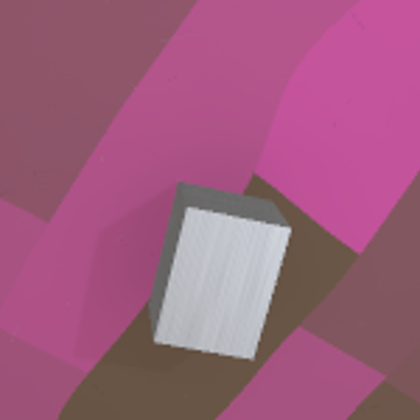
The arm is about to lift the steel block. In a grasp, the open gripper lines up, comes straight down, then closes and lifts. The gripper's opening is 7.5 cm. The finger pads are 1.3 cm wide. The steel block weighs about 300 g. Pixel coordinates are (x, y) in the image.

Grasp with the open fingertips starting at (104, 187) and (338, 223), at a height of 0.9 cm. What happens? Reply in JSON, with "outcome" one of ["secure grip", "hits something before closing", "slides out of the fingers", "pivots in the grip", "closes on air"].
{"outcome": "secure grip"}
